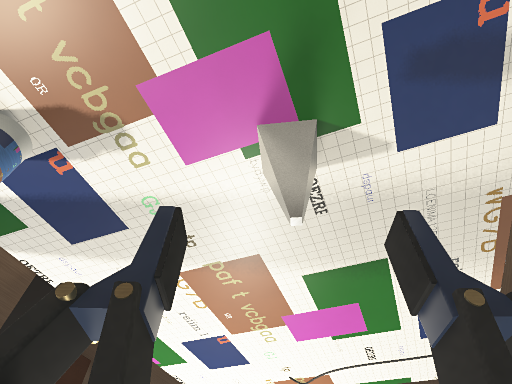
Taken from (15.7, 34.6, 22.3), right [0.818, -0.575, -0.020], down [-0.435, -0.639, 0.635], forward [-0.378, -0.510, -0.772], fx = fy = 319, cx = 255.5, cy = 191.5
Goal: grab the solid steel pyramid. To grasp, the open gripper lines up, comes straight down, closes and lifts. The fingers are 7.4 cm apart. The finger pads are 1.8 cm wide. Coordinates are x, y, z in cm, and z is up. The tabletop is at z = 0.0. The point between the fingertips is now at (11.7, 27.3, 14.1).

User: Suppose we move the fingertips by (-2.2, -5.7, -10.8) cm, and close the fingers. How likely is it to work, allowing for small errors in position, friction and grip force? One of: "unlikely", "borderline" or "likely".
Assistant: borderline

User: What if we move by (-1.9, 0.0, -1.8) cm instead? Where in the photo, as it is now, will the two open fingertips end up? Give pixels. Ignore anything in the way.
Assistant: (160, 212) and (334, 214)

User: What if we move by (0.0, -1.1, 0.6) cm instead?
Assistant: (202, 253) and (406, 257)

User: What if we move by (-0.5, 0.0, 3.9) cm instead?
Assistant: (144, 332) and (415, 338)

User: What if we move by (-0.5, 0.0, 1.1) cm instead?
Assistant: (168, 252) and (384, 256)

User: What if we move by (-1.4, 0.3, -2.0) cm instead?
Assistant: (164, 199) and (339, 202)

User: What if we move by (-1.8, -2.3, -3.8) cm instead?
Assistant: (204, 211) and (349, 214)

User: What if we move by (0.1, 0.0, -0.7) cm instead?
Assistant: (191, 209) and (387, 212)
